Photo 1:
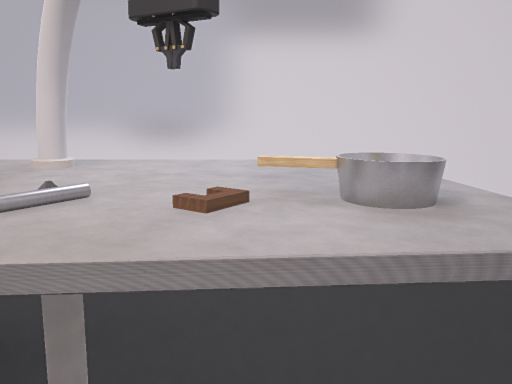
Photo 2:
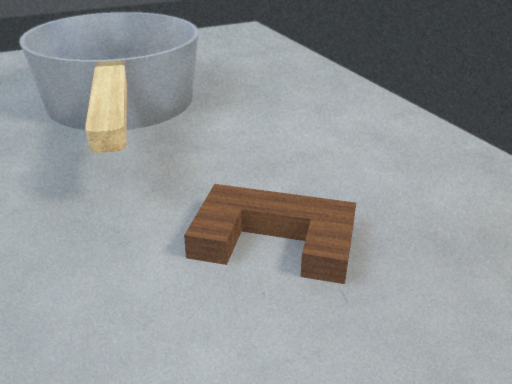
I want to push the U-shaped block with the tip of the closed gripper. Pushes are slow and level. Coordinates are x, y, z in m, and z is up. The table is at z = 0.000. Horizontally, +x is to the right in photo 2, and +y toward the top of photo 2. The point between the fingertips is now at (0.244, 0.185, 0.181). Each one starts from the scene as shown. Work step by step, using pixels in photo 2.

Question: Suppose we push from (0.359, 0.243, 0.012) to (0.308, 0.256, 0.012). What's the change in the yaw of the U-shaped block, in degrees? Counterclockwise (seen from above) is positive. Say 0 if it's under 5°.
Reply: Center of mass: (275, 225)
Path: (422, 242) to (327, 228)
The line of the push goes through the center of mass.
That leaves almost no lever to turn it.
Answer: 0

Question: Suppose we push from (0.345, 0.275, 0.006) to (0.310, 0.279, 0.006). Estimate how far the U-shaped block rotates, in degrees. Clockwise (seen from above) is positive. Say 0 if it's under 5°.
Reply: Center of mass: (275, 225)
Path: (383, 217) to (326, 213)
Looking along the push, its line passes 0.020 m right of the center of mass.
Pushing on the right turns it counterclockwise.
Answer: -7

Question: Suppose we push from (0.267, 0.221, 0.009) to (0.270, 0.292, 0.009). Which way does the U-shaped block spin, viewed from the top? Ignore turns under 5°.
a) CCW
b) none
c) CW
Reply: Center of mass: (275, 225)
Path: (258, 270) to (262, 198)
Looking along the push, its line passes 0.008 m left of the center of mass.
Pushing on the left turns it clockwise.
Answer: c

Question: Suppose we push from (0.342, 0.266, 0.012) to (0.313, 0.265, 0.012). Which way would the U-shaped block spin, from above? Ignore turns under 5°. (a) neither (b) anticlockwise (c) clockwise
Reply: Center of mass: (275, 225)
Path: (384, 218) to (335, 219)
The line of the push goes through the center of mass.
That leaves almost no lever to turn it.
Answer: a

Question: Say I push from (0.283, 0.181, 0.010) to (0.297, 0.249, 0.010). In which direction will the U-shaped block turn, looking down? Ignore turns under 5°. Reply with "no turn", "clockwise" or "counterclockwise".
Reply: Center of mass: (275, 225)
Path: (292, 326) to (309, 237)
Looking along the push, its line passes 0.021 m right of the center of mass.
Pushing on the right turns it counterclockwise.
Answer: counterclockwise

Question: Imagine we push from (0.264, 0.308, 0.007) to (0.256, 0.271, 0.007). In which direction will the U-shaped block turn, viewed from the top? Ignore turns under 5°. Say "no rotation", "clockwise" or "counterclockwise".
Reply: Center of mass: (275, 225)
Path: (253, 187) to (239, 218)
Looking along the push, its line passes 0.023 m right of the center of mass.
Pushing on the right turns it counterclockwise.
Answer: counterclockwise
